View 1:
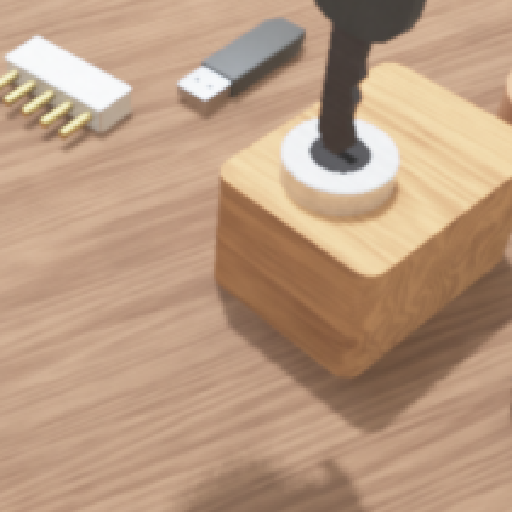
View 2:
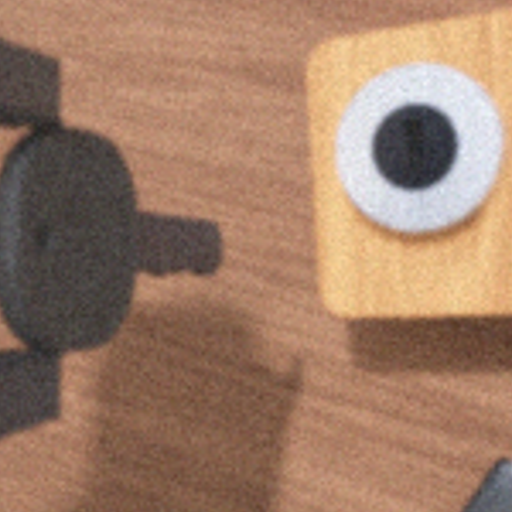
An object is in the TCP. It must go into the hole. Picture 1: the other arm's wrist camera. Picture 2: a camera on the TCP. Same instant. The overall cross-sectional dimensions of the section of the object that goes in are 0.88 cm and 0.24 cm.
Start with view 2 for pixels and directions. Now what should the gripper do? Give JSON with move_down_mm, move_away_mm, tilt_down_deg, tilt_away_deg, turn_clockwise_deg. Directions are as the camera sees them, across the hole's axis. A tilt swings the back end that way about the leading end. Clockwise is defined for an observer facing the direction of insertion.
{"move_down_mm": -19.5, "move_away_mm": -21.2, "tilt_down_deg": 2, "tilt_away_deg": 2, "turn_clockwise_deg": -3}
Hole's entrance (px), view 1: (340, 153)
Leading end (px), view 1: (334, 149)
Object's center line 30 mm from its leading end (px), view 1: (356, 17)
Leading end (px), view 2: (217, 250)
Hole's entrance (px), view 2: (414, 146)
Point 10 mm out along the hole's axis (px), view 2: (396, 141)
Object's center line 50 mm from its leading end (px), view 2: (21, 236)
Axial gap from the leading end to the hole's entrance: 2.49 cm
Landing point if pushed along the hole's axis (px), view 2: (281, 249)
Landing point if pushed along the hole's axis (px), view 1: (319, 237)
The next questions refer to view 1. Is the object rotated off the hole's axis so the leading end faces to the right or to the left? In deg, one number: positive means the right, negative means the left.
+1
